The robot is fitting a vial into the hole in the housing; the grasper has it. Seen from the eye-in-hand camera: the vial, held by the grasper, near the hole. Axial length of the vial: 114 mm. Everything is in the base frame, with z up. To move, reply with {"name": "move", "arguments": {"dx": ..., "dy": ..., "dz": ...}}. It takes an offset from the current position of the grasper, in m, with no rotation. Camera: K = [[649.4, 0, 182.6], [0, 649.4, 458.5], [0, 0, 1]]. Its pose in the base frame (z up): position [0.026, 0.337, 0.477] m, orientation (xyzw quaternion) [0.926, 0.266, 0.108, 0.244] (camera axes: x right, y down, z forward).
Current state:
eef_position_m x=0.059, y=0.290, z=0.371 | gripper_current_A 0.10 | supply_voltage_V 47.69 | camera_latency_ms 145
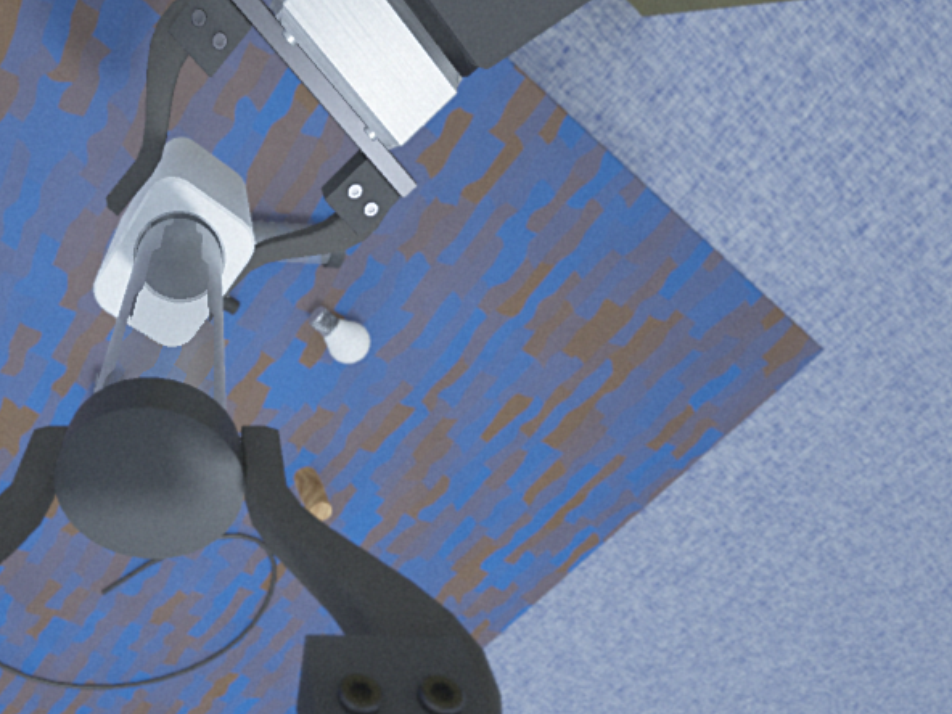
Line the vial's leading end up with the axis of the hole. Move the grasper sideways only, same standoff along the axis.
{"name": "move", "arguments": {"dx": 0.000, "dy": 0.000, "dz": 0.000}}

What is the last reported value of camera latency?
145 ms

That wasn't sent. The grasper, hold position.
{"name": "move", "arguments": {"dx": 0.000, "dy": 0.000, "dz": 0.000}}
